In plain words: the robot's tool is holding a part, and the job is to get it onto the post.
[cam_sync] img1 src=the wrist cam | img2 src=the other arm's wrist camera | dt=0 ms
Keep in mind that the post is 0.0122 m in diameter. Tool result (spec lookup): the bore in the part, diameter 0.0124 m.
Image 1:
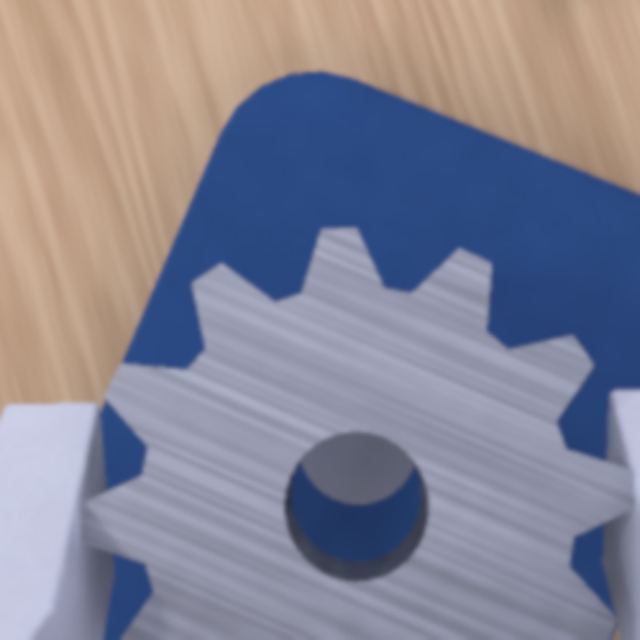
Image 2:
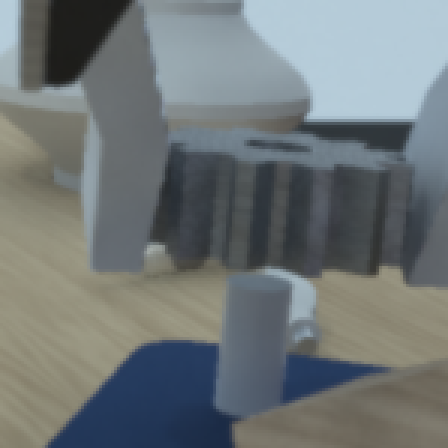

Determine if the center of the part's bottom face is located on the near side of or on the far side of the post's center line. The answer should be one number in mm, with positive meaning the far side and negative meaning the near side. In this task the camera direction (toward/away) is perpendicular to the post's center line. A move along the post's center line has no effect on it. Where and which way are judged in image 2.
-4.3
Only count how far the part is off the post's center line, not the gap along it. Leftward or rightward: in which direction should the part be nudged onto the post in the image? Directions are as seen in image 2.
Leftward
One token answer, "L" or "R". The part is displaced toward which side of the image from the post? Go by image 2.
R
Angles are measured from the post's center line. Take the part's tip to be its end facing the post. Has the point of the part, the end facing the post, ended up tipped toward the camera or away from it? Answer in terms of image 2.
Toward the camera
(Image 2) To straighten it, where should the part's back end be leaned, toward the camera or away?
It should be leaned toward the camera.
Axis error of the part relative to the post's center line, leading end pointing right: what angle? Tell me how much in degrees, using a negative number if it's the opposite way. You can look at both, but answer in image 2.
-1
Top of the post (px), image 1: x=357, y=441
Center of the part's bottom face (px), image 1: x=356, y=493
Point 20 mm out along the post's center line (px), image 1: x=352, y=453
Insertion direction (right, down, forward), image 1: [0.05, 0.19, 0.98]
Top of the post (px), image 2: x=259, y=281
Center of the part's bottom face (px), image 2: x=268, y=245
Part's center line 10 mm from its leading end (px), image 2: x=274, y=189
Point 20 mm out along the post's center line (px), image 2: x=267, y=172
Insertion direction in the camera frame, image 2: [-0.02, 0.96, 0.29]
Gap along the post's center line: 7.8 mm
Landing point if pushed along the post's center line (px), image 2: x=264, y=288
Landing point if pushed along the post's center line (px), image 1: x=358, y=487
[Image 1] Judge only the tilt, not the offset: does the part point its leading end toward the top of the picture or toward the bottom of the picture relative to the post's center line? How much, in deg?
1° down
